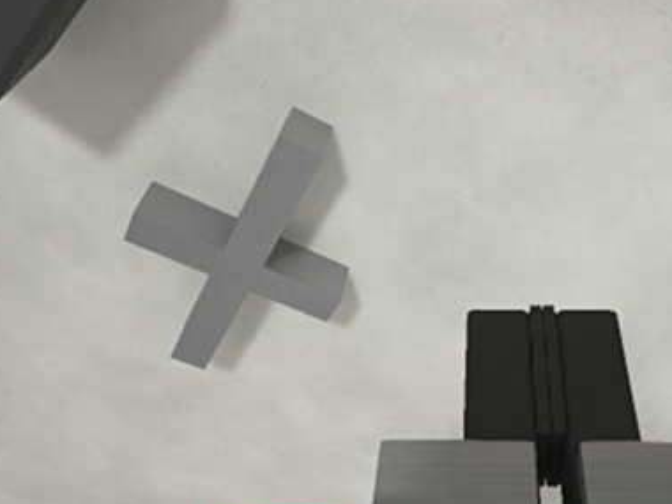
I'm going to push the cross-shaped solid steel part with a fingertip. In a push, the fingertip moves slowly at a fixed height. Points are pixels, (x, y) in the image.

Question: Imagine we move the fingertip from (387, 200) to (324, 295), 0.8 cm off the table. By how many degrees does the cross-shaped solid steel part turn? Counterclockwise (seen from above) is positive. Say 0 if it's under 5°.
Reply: -24
